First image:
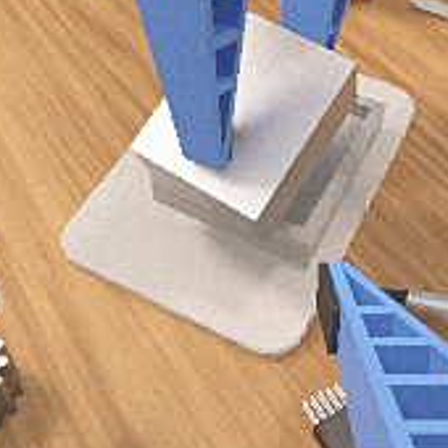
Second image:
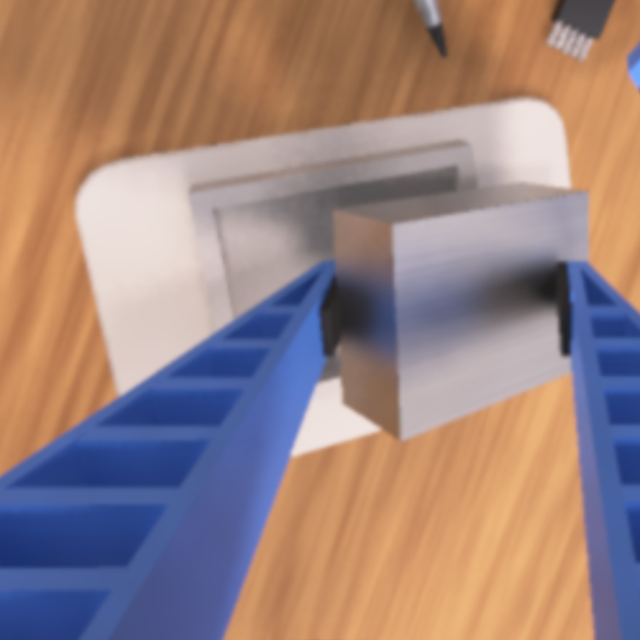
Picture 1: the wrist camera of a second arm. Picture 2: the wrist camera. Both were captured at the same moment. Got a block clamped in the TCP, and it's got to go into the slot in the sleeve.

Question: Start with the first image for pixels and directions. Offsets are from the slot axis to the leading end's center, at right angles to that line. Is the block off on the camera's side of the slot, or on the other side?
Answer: the camera's side
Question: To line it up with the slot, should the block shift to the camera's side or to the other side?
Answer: the other side
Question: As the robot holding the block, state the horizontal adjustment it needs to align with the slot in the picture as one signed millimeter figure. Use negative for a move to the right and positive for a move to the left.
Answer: -6 mm
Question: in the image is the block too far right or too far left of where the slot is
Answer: too far left
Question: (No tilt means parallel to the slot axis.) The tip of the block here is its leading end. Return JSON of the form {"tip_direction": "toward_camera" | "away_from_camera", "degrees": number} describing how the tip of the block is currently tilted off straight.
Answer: {"tip_direction": "away_from_camera", "degrees": 20}
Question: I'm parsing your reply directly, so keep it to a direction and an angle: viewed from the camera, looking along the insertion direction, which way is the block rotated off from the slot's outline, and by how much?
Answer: clockwise 7°
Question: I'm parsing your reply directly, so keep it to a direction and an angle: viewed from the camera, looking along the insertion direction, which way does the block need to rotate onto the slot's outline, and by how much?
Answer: counterclockwise 7°
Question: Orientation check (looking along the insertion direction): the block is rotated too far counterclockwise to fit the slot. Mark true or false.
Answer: False
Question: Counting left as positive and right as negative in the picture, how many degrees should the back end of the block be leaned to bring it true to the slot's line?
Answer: -9°
